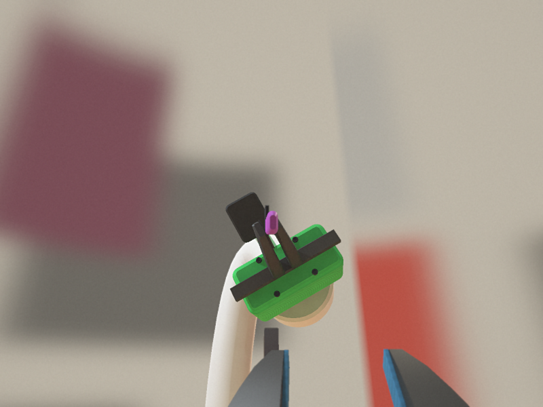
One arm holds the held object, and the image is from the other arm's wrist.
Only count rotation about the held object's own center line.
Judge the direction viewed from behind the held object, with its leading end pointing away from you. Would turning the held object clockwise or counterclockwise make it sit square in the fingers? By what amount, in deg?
Clockwise, 30°

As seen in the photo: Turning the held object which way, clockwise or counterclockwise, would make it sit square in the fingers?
Counterclockwise

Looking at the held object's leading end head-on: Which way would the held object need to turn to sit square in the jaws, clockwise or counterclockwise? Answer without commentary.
Counterclockwise
